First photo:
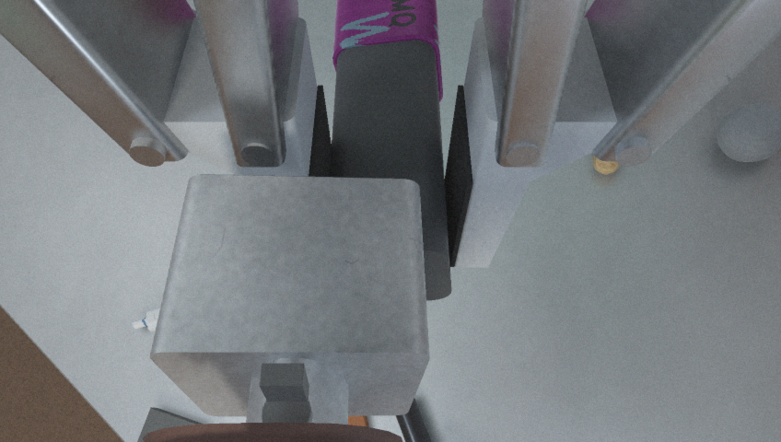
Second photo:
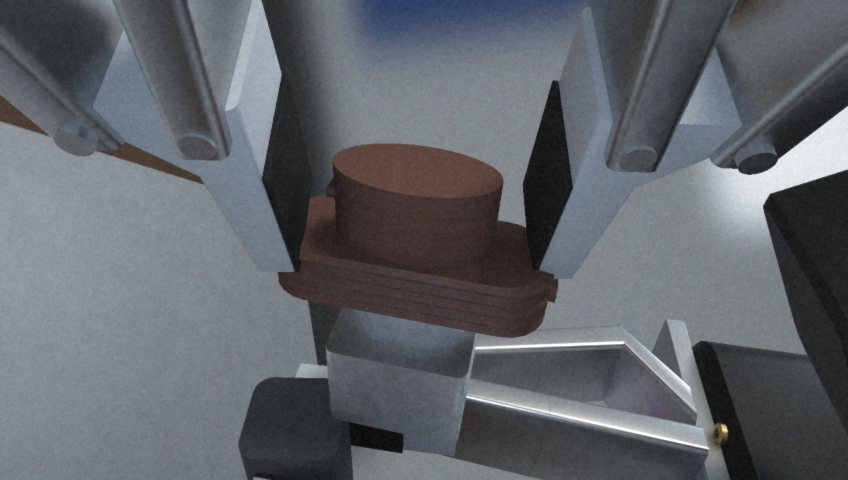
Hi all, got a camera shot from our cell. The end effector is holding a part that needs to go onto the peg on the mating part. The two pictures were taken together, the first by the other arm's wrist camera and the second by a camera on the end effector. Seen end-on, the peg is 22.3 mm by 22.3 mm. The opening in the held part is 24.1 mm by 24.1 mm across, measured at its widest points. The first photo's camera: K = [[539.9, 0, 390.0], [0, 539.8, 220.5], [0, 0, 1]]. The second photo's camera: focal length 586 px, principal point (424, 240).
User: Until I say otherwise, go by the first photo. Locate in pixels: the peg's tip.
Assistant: (390, 280)
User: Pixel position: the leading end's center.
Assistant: (311, 234)
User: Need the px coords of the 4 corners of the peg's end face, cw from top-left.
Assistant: (317, 257), (447, 248), (452, 299), (345, 305)
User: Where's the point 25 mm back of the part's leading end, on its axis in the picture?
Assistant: (299, 411)
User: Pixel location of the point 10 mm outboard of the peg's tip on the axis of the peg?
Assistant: (390, 331)
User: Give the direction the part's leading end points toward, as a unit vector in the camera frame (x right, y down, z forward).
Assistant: [-0.02, -0.85, 0.53]
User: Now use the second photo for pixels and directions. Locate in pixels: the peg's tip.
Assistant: (294, 415)
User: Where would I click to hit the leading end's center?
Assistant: (407, 380)
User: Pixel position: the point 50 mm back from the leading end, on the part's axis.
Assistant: (415, 208)
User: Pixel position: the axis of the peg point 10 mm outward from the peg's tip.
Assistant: (290, 387)
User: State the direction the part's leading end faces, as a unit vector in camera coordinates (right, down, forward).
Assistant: [-0.05, 0.79, 0.62]
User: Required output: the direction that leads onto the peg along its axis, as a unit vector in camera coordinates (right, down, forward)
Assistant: [-0.03, 0.80, 0.60]
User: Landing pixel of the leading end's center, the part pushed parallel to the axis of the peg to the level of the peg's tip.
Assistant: (406, 390)
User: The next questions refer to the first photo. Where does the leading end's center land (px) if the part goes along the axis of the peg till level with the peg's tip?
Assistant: (313, 213)
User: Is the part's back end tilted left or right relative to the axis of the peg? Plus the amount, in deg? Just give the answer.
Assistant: Right, 1 deg
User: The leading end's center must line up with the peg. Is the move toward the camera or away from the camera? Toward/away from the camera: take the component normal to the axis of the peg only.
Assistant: Away
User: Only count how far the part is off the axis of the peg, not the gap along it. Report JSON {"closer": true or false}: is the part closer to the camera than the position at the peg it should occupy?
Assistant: {"closer": true}
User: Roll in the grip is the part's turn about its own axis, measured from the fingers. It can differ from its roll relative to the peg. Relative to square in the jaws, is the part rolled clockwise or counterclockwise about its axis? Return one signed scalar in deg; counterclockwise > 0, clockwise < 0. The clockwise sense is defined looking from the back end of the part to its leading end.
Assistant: -12
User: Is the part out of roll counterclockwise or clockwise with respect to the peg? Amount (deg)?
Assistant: Clockwise, 12 deg
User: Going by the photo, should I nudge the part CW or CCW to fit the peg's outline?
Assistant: Nudge it 12° CCW.
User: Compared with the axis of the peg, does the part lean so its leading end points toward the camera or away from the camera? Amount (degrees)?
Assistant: Away, 1 deg
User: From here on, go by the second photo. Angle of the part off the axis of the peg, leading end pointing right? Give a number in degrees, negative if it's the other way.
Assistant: -1
